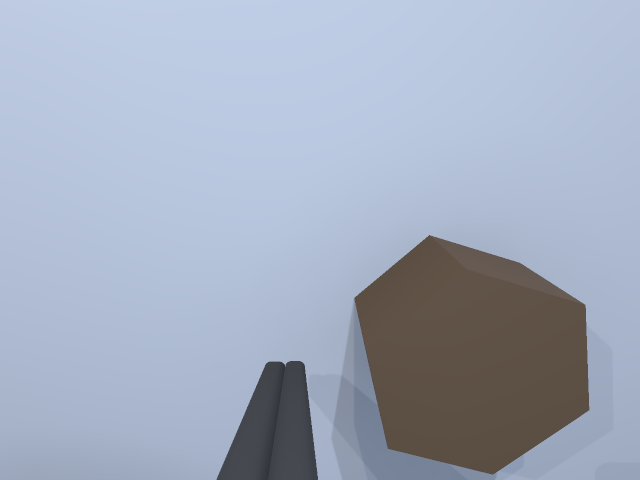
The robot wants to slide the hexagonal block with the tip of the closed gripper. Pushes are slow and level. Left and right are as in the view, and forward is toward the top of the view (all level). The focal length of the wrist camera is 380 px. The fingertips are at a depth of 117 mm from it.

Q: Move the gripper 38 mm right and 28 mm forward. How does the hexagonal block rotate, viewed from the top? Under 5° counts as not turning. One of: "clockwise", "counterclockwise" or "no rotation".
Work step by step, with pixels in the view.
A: The push goes from [285, 371] to [415, 287].
In the view, it goes mostly right.
The center of mass is at [459, 348]. Projected to the push's height, it's at [456, 343].
The push's line passes above the center of mass.
Pushing right, above the center of mass, turns it clockwise.
Answer: clockwise
